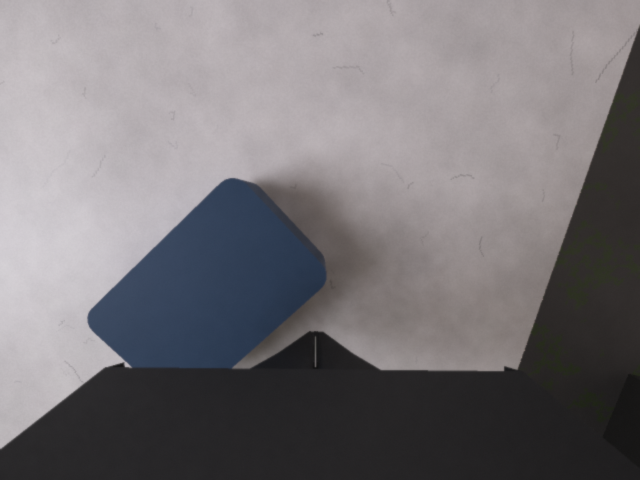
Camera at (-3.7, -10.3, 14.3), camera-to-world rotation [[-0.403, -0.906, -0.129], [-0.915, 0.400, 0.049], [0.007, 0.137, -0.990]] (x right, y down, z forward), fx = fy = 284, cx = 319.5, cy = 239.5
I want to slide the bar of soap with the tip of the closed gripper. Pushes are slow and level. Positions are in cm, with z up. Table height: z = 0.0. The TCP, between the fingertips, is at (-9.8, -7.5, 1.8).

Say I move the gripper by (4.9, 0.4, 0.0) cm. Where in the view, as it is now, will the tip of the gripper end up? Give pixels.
(263, 255)

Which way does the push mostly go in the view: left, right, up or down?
up

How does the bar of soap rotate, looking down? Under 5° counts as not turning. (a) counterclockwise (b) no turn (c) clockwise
a

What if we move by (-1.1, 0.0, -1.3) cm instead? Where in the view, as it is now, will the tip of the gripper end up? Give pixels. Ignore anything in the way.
(324, 351)

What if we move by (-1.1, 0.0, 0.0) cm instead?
(325, 366)
